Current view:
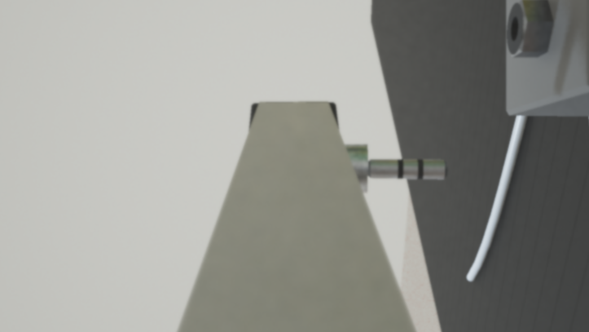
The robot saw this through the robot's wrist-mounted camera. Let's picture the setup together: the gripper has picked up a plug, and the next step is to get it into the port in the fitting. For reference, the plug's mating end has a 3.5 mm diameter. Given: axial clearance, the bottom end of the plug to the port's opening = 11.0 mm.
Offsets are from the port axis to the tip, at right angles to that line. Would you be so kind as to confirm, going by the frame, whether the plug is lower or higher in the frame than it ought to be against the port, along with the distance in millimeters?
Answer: Lower, 25 mm
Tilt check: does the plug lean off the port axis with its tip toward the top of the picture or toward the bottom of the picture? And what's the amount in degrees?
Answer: 0 degrees
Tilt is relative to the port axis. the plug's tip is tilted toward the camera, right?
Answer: yes
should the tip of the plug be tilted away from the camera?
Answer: yes
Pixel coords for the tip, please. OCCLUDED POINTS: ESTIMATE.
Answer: (446, 169)
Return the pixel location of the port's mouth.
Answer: (514, 28)
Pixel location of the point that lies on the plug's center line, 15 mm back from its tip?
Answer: (362, 168)
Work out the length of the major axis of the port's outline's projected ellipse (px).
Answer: 25 px
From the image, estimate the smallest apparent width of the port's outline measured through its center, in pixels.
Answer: 7 px
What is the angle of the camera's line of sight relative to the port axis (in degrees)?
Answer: 73 degrees
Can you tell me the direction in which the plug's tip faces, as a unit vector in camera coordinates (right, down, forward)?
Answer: [1.00, 0.01, -0.08]
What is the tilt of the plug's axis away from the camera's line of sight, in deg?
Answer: 82 degrees
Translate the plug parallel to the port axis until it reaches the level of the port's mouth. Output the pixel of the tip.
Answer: (508, 170)
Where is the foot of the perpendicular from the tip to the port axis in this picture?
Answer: (451, 28)
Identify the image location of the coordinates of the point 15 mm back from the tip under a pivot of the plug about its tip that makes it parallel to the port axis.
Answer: (362, 168)
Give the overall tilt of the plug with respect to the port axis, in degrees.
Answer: 3 degrees
